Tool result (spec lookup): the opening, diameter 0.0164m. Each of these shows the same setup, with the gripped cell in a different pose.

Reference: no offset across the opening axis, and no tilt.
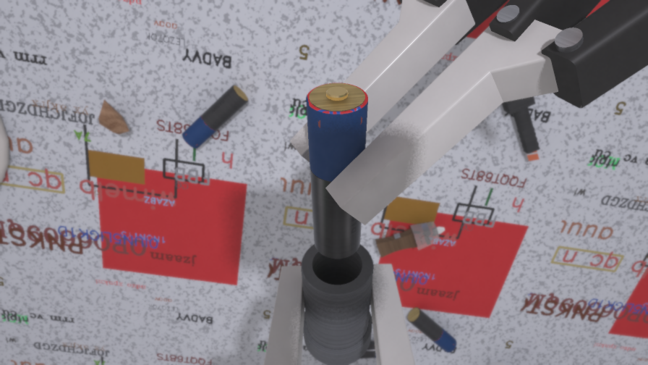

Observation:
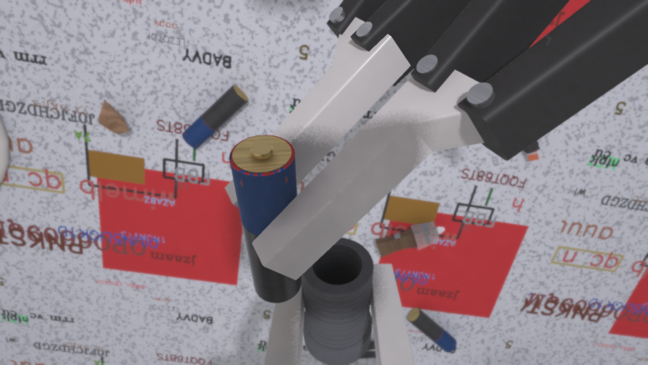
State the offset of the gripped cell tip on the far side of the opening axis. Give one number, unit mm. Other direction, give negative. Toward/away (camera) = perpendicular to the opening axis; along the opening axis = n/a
-8.2
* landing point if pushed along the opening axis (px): (279, 290)
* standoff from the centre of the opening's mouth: 4.1 mm

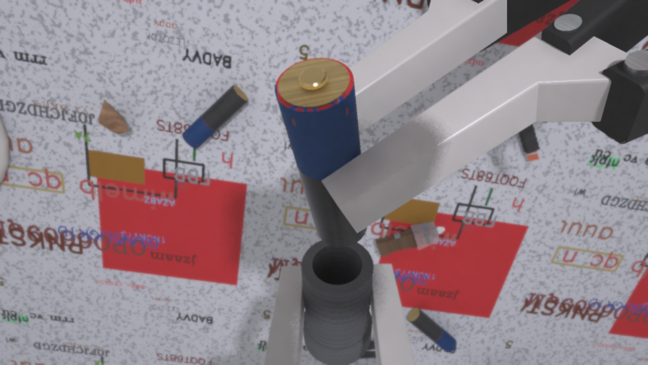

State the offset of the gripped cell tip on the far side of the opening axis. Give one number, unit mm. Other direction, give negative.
-6.2
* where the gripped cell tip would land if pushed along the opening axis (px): (341, 279)
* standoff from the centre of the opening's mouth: 25.1 mm

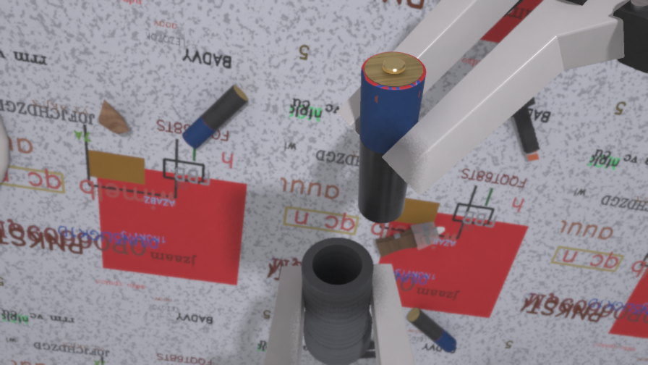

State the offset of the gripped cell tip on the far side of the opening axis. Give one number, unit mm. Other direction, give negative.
10.0
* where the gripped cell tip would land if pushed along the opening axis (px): (377, 243)
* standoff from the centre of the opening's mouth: 17.8 mm

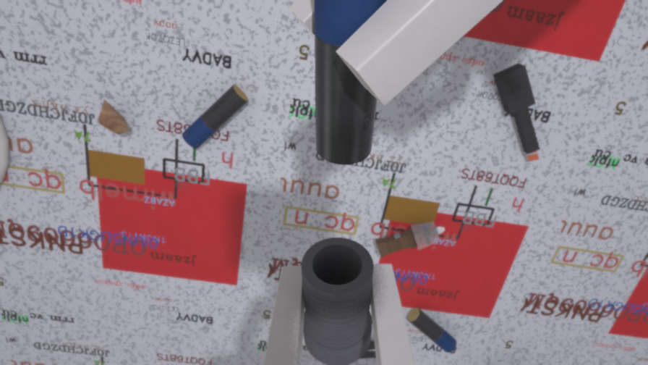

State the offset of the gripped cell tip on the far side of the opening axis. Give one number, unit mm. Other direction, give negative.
1.1
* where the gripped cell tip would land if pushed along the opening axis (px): (342, 261)
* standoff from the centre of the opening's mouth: 46.0 mm

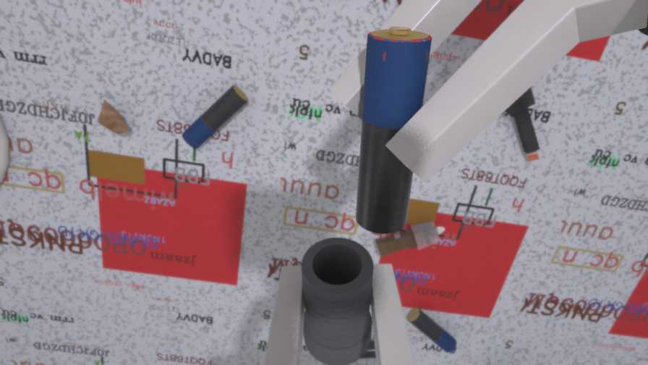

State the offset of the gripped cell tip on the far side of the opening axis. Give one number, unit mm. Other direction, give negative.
-2.0
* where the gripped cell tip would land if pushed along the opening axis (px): (375, 271)
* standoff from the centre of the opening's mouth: 23.6 mm

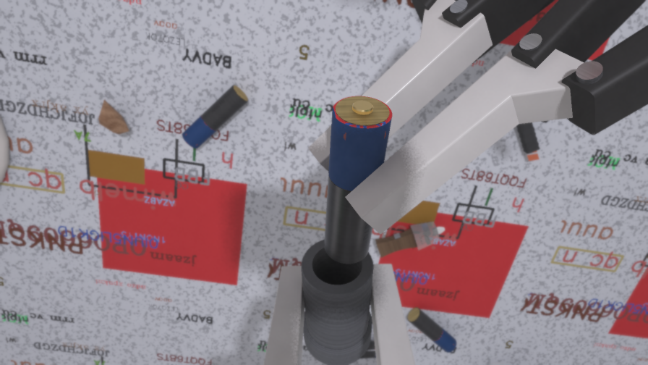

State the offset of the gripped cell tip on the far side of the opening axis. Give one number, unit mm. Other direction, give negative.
1.5
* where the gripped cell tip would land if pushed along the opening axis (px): (346, 260)
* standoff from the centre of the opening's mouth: 7.0 mm

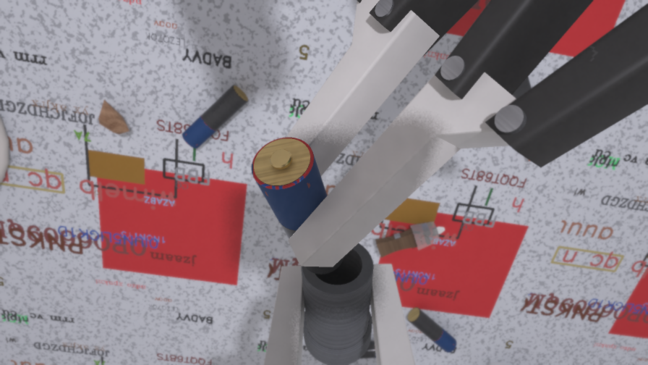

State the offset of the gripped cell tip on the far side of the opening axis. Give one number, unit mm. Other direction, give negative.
0.8
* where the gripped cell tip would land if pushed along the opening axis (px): (323, 262)
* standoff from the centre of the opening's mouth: 4.4 mm
